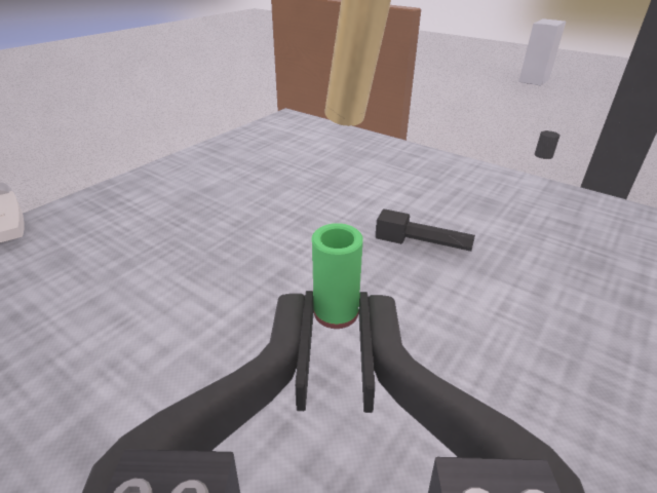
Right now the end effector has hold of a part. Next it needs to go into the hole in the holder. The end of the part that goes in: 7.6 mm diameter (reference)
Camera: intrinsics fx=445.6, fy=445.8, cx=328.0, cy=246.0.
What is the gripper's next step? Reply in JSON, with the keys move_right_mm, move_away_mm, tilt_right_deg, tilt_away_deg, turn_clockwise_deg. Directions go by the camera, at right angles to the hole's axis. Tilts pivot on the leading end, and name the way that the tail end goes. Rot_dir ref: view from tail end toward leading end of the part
{"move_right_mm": -1.0, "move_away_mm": 1.0, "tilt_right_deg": -8, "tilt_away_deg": 12, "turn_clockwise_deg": 0}
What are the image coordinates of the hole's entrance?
[337, 237]
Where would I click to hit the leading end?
[344, 113]
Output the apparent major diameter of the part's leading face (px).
40 px
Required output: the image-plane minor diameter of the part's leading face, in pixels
23 px
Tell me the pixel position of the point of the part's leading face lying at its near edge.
[343, 125]
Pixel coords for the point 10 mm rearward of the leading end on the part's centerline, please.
[353, 64]
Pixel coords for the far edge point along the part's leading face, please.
[345, 102]
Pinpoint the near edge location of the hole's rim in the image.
[337, 247]
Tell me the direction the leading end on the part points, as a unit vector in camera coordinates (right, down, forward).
[-0.13, 0.63, 0.77]
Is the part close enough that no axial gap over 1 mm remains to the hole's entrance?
No
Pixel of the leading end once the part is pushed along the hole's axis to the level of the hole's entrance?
[341, 239]
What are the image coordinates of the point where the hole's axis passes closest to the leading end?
[339, 111]
